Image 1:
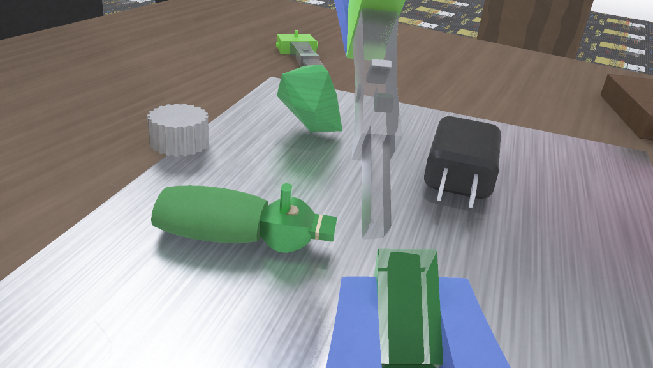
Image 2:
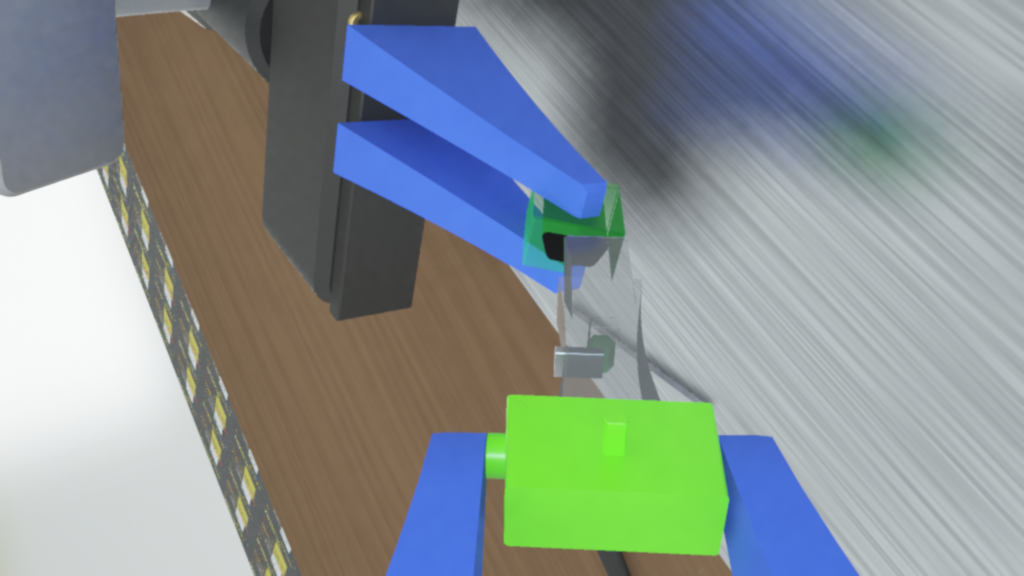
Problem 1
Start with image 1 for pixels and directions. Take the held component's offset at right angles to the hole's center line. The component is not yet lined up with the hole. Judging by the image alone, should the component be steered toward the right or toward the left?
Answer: Toward the right
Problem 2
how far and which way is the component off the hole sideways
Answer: 5.0 mm left
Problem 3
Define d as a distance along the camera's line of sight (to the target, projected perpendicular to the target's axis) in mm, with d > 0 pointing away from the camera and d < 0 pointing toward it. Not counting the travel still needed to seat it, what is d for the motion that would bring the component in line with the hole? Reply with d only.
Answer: -2.5
